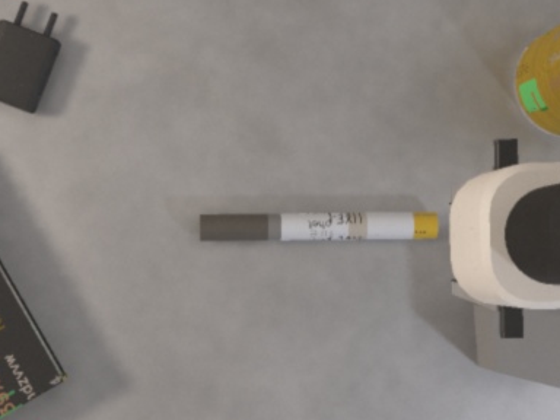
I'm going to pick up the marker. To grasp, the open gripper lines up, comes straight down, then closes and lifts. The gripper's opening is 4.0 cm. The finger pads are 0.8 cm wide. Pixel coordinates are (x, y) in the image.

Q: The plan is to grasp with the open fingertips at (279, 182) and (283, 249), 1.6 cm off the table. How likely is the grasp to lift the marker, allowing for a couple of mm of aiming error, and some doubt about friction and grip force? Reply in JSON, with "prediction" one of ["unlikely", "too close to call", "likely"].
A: {"prediction": "unlikely"}
